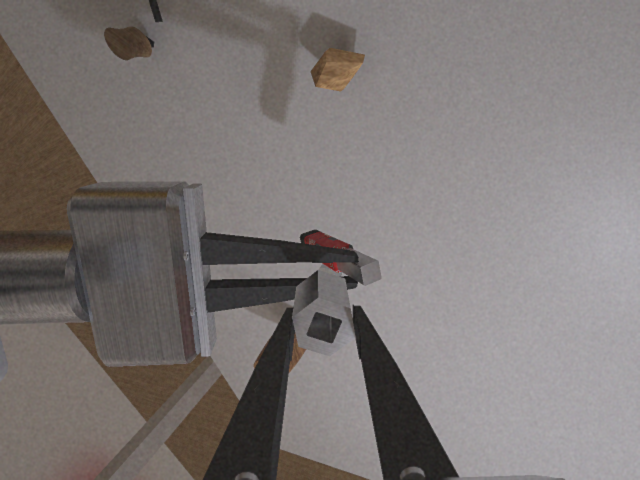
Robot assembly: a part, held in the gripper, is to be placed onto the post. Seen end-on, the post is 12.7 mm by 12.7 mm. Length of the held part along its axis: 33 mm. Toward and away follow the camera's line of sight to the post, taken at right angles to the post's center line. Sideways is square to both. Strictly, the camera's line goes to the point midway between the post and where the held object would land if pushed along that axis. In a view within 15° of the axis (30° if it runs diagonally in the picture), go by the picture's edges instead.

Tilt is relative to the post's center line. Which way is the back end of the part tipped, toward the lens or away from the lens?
Toward the lens
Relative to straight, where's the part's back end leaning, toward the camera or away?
It's leaning toward the camera.
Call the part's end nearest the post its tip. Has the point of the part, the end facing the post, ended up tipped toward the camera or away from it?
Away from it
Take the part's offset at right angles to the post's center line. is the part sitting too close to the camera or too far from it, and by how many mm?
too close to the camera, 23.7 mm
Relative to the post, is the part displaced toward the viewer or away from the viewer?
Toward the viewer
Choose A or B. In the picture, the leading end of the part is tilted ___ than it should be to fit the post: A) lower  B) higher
B
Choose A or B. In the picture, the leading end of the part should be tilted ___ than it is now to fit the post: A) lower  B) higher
A
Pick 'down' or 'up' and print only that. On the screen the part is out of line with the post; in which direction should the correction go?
up
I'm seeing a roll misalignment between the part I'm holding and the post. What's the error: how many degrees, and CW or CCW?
32.6° CW
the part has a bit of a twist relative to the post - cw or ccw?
cw
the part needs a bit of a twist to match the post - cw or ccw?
ccw
